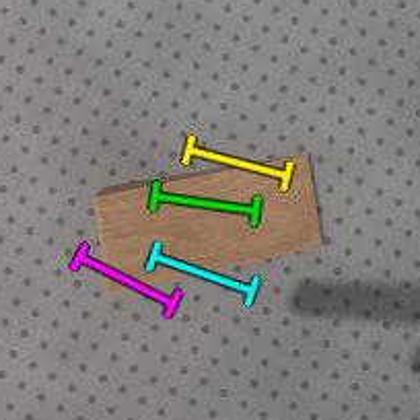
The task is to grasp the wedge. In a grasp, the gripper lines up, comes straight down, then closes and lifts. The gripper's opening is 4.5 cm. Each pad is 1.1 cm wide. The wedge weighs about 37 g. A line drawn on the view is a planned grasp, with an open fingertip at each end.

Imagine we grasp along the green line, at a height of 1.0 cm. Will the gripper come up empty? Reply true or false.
true
